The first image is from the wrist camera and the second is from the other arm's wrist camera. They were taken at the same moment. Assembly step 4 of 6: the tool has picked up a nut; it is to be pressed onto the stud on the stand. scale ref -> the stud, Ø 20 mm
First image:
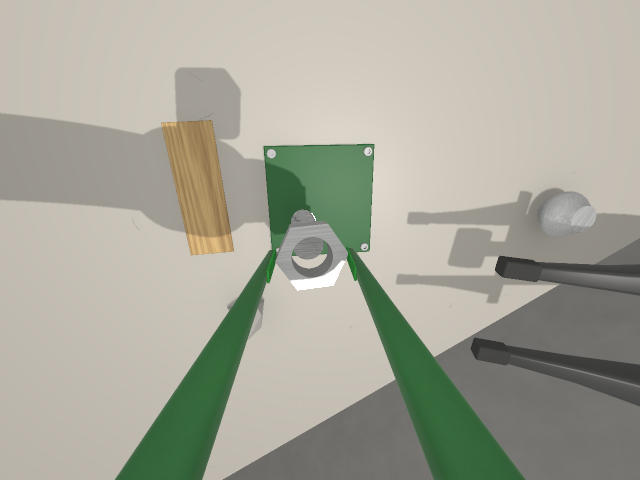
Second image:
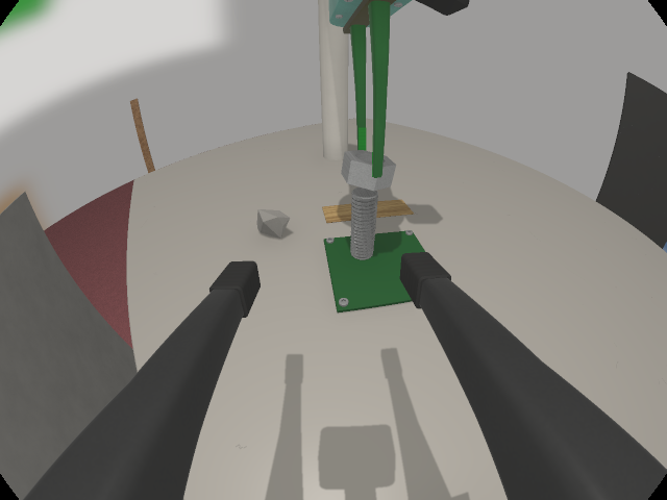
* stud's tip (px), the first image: (308, 244)
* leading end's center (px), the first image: (309, 250)
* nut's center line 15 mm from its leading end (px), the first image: (312, 256)
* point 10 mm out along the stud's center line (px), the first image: (309, 250)
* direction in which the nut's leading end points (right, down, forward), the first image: [-0.12, -0.15, 0.98]
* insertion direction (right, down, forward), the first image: [-0.11, -0.30, 0.95]
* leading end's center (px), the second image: (365, 180)
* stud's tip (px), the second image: (365, 191)
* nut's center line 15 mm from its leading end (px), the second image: (369, 160)
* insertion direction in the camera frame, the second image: [0.02, 0.78, 0.63]
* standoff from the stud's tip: 9 mm
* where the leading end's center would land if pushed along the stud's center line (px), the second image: (365, 191)
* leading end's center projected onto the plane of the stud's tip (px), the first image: (308, 244)

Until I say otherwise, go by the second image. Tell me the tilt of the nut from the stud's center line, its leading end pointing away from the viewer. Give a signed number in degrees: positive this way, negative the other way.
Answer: -1.5

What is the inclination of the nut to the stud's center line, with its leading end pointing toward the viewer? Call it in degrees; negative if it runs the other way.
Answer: 1.5

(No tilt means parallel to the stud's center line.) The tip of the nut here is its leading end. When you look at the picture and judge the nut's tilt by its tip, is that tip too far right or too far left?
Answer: The tip is too far left.

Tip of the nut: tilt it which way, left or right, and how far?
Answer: 8.8° to the right
